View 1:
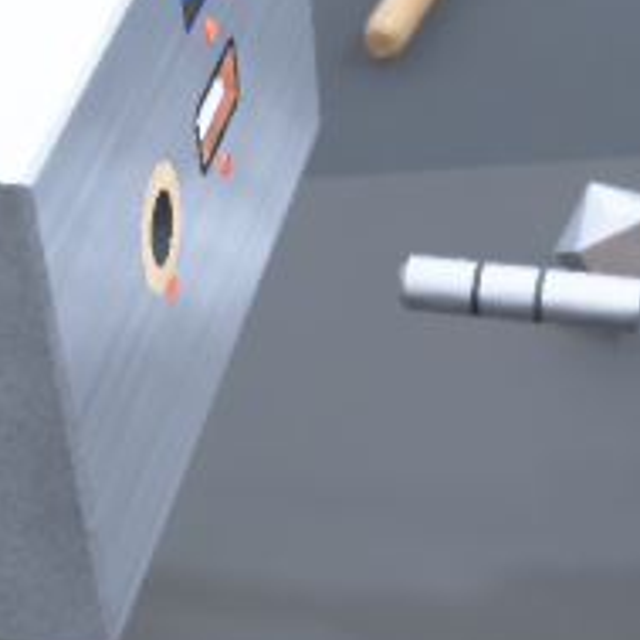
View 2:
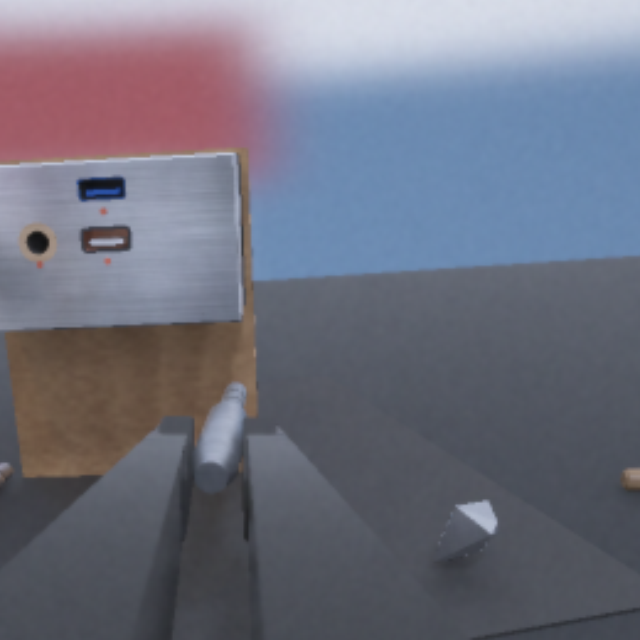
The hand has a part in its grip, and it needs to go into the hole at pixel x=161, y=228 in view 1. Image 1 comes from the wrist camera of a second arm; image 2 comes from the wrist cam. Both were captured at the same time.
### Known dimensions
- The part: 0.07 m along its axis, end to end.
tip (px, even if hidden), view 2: (236, 392)
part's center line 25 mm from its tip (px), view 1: (608, 303)
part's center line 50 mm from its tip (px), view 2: (220, 446)
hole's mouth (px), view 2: (37, 242)
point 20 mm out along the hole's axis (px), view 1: (387, 248)
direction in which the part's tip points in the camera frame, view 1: [-0.98, -0.13, 0.14]
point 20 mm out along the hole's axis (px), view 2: (17, 248)
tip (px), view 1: (402, 282)
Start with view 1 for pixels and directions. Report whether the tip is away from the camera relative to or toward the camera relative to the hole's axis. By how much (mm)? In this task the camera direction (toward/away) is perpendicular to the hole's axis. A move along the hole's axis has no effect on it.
away, 71.3 mm
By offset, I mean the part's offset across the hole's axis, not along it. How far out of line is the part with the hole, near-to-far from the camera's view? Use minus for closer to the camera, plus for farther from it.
+71.3 mm
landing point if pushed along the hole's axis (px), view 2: (236, 384)
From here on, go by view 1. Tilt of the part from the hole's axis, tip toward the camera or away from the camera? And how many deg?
away, 3°
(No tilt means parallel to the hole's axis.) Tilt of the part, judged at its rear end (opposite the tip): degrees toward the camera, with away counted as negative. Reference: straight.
3°
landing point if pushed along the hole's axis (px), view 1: (327, 275)
